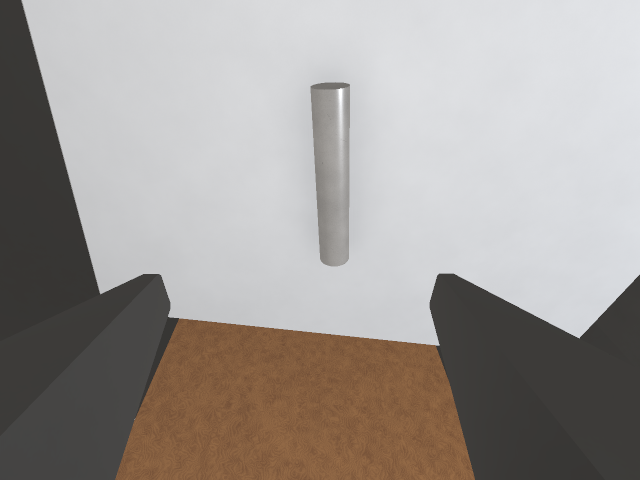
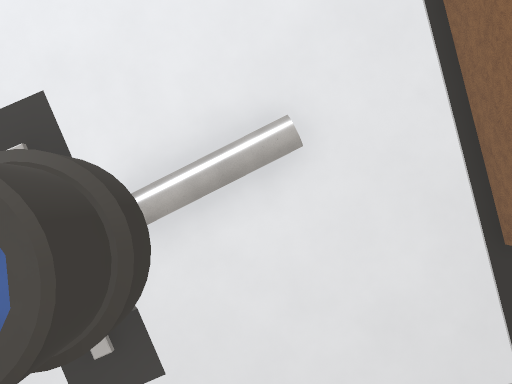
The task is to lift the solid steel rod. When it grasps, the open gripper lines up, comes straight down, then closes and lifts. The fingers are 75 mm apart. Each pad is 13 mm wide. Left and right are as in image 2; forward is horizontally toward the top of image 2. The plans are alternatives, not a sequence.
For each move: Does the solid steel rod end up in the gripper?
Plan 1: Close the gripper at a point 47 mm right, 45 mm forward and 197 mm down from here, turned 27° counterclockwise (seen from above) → No.
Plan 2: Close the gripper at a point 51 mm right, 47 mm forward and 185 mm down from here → No.
